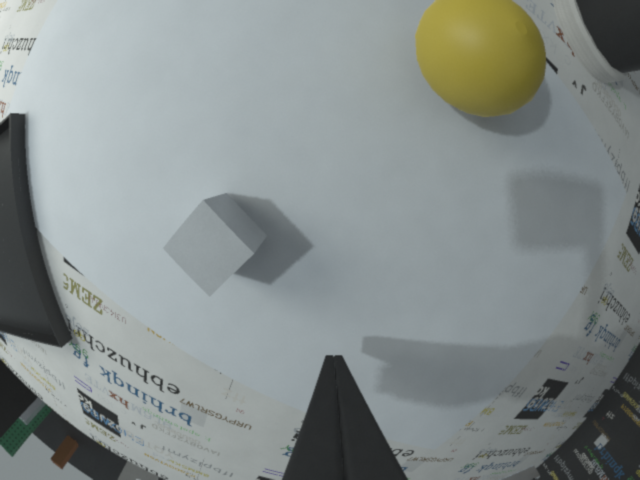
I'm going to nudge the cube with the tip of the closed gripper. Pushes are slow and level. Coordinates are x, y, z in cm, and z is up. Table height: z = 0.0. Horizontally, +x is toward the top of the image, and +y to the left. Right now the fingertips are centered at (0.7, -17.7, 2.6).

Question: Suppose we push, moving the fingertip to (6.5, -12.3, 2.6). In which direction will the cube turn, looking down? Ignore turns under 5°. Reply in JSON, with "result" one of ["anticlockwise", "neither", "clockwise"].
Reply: {"result": "neither"}

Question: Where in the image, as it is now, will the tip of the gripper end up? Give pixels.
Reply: (214, 254)

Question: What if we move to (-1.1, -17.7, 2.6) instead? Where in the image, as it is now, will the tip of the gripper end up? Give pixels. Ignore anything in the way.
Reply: (332, 386)
